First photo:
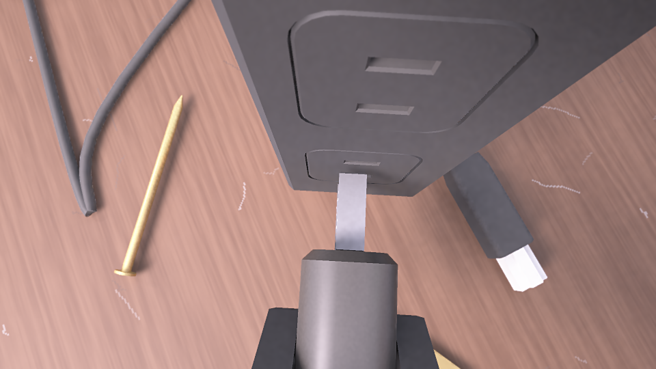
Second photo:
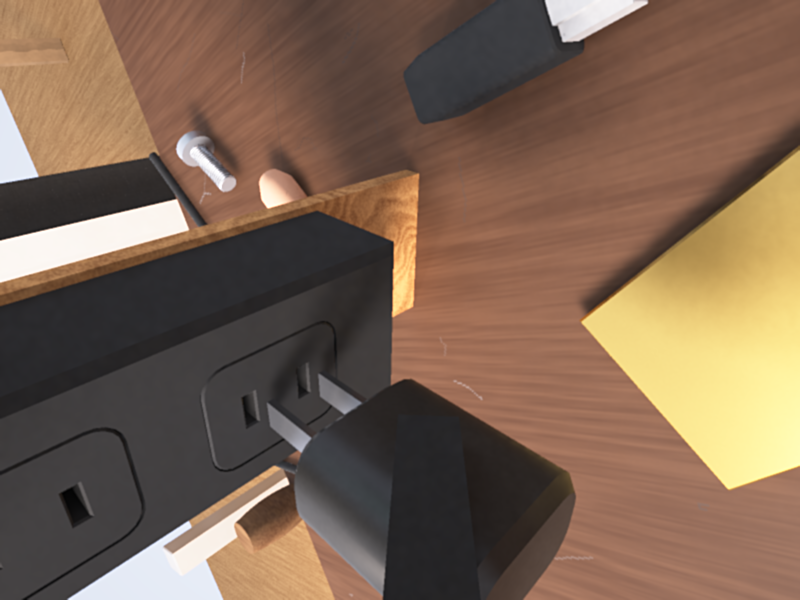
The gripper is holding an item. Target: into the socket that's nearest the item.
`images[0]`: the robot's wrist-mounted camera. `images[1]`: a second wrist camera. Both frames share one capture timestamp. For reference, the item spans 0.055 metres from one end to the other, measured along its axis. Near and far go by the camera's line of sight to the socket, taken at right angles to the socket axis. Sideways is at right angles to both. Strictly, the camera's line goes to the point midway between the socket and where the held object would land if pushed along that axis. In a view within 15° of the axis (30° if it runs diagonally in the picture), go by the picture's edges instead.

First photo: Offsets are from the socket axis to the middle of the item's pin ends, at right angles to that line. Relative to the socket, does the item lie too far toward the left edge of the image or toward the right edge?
It lies too far toward the left edge.
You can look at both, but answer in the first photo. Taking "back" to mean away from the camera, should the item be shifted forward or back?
forward
